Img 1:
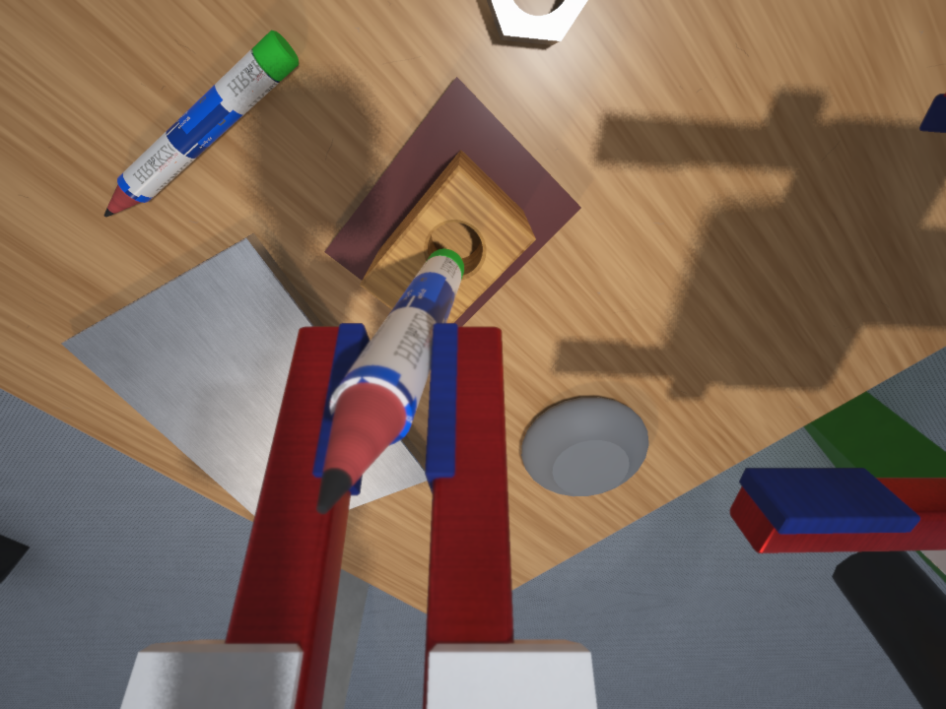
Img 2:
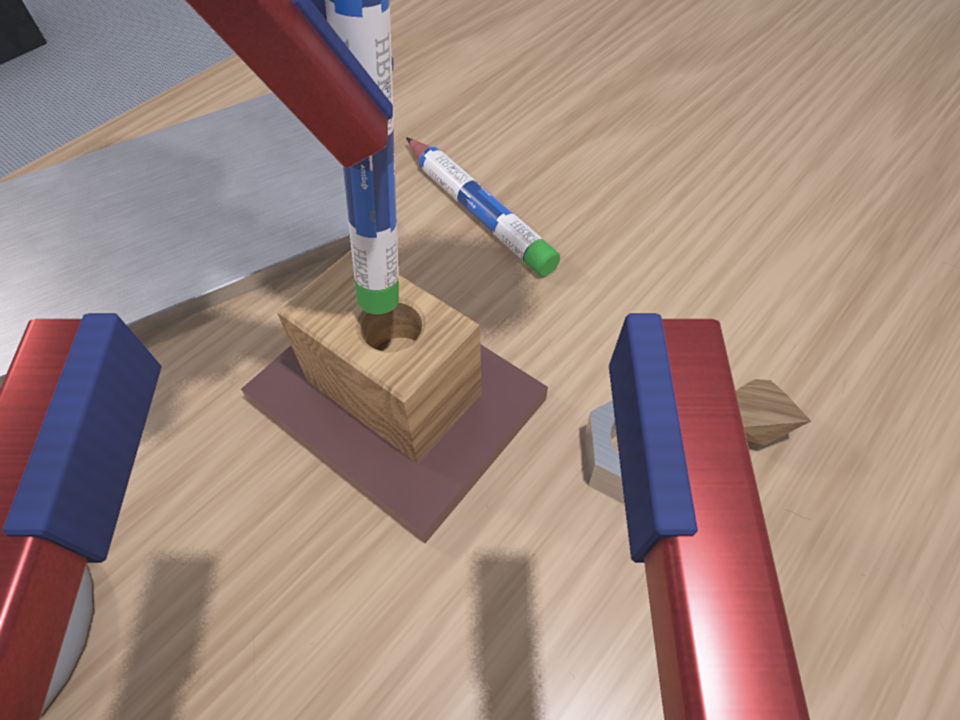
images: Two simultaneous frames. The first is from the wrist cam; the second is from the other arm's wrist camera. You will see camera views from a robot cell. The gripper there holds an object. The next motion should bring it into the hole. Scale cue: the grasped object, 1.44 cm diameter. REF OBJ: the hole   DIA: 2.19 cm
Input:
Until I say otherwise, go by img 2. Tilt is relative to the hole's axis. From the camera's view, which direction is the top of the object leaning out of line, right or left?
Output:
Right
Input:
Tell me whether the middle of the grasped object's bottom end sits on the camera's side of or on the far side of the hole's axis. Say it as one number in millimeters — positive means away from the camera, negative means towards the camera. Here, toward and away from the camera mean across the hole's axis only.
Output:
3.9
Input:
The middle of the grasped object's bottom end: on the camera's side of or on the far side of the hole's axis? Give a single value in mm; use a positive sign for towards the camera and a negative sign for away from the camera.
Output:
-3.9
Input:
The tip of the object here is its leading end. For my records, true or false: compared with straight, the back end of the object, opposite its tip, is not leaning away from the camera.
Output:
False
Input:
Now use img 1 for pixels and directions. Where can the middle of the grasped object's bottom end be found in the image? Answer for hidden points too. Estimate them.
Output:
[445, 267]
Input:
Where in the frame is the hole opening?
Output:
[455, 251]
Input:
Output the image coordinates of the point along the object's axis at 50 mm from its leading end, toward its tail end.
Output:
[422, 312]
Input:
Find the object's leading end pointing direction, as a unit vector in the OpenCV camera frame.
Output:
[0.07, -0.43, 0.90]
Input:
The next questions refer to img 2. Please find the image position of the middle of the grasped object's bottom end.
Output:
[378, 300]
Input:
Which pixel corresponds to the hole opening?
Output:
[390, 324]
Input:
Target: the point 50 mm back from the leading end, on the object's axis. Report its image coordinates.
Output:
[369, 177]
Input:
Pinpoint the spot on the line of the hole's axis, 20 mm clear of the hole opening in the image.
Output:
[383, 287]
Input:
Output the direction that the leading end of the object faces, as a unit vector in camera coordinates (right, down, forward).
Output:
[-0.07, 0.63, 0.78]
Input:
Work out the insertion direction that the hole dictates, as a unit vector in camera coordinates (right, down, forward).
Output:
[0.02, 0.56, 0.83]
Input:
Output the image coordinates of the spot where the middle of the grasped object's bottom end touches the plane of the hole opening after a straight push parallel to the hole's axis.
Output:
[382, 317]
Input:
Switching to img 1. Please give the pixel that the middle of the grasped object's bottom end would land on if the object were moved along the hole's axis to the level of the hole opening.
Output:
[446, 259]
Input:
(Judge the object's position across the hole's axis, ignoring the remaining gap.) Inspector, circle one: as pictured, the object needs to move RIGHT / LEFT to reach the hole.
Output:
Right
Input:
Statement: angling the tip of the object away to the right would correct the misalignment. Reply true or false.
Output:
false
